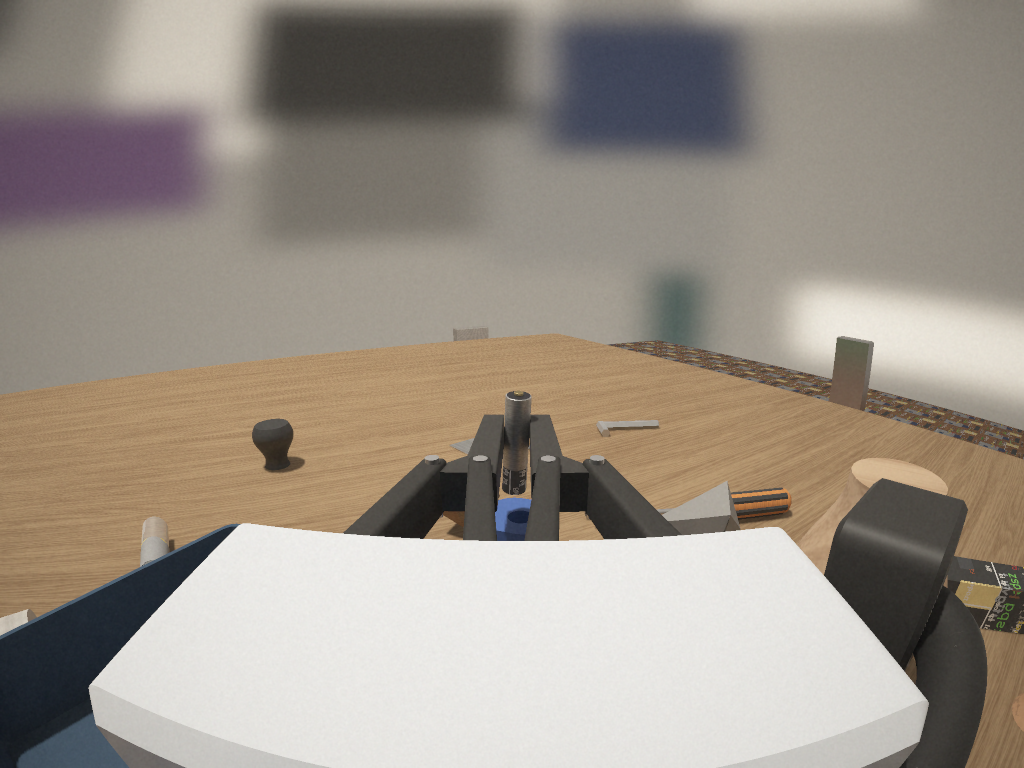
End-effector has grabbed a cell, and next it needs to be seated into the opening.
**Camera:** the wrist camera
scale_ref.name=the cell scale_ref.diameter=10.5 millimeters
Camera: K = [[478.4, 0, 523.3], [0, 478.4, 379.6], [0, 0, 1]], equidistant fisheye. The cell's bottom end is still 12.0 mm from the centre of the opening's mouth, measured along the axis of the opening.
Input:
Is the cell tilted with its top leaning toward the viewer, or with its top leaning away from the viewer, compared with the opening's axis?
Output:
toward
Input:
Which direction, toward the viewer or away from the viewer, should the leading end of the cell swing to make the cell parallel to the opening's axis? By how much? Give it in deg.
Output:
toward, 5.5°
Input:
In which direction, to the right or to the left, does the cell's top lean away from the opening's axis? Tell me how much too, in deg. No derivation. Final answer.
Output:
right, 2.7°
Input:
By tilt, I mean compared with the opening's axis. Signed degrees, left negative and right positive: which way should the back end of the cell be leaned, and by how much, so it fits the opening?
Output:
-2.7°
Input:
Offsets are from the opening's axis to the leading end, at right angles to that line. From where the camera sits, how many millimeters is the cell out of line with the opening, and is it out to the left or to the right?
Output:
2.8 mm, to the left
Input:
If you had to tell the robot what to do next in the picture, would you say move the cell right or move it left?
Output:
I'd say move it right.
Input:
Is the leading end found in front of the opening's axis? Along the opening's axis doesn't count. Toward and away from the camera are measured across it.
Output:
no
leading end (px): [514, 489]
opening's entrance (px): [520, 516]
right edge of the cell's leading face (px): [525, 489]
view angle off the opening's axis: 60.2°
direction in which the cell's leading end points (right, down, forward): [-0.05, 0.95, 0.32]
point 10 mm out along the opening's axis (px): [520, 496]
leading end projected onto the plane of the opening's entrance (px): [514, 513]
